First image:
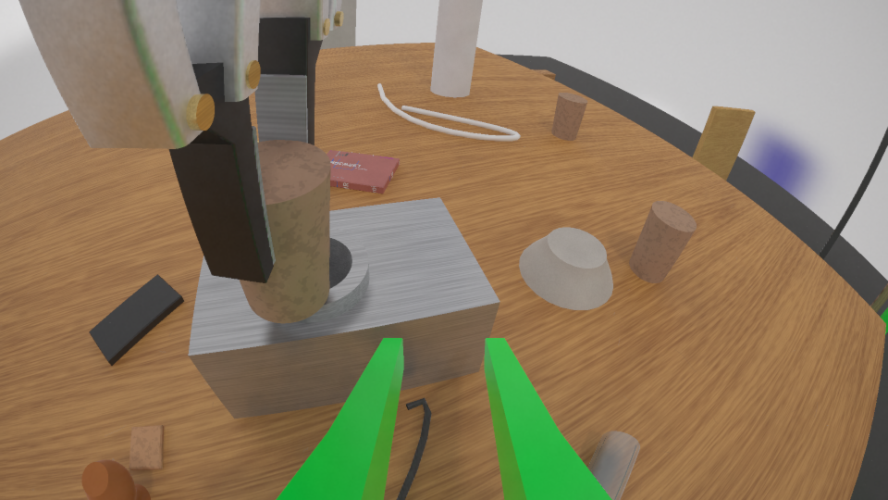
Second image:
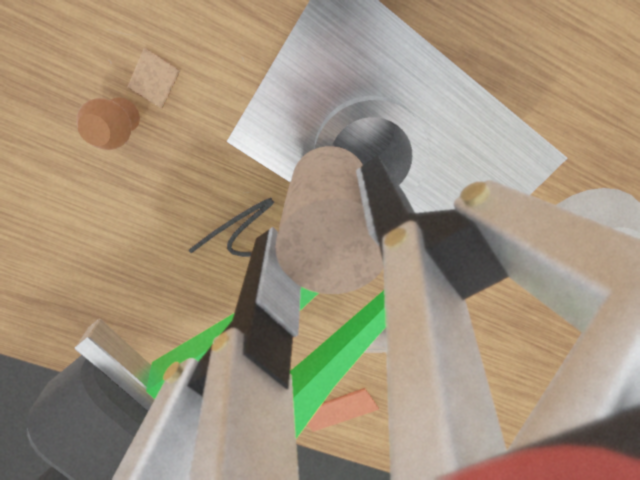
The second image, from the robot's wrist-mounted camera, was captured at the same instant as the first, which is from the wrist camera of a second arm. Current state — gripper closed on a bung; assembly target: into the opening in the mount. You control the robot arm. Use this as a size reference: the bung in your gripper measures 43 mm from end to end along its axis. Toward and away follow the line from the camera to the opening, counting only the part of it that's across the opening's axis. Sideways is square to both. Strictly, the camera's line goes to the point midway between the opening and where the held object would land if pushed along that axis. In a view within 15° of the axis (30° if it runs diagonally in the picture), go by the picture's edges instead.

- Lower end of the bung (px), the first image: [287, 289]
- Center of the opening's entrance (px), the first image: [310, 262]
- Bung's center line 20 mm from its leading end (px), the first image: [278, 240]
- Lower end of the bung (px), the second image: [329, 182]
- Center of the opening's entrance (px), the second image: [370, 159]
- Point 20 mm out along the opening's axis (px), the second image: [376, 180]
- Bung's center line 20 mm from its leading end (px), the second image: [330, 209]
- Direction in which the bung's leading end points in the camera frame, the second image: [-0.01, -0.54, 0.84]
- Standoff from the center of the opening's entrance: 0.35 cm
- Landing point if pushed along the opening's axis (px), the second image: [329, 178]
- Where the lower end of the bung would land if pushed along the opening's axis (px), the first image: [289, 296]
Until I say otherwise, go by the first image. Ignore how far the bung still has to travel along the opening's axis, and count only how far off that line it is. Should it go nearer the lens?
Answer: No
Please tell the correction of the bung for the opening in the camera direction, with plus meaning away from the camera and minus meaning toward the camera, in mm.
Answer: +13.5 mm
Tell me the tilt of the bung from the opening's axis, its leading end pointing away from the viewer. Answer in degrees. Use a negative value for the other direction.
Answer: 2
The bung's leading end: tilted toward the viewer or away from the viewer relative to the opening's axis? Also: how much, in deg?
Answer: 2° away
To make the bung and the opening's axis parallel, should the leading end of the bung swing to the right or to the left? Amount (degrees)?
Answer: 3° right
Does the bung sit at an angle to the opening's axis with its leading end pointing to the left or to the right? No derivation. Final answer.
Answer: Left
